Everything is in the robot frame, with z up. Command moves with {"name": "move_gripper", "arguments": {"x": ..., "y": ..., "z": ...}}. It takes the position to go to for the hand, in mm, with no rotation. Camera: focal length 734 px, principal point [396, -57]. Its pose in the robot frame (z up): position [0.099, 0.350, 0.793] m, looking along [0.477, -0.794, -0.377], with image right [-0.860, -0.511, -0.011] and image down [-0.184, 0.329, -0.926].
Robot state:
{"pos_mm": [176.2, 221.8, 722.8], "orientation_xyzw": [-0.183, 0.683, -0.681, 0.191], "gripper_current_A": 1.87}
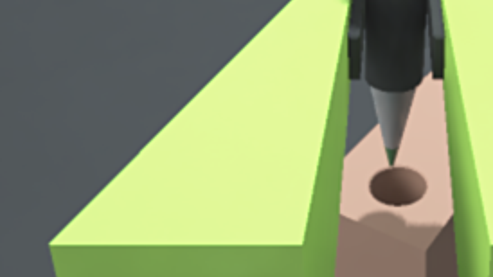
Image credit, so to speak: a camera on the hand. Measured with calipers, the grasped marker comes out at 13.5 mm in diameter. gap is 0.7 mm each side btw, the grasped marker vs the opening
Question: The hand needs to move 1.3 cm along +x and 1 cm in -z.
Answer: {"name": "move_gripper", "arguments": {"x": 189.2, "y": 221.8, "z": 712.8}}
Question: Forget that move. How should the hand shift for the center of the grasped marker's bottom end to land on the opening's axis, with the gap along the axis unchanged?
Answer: {"name": "move_gripper", "arguments": {"x": 178.6, "y": 214.9, "z": 722.8}}
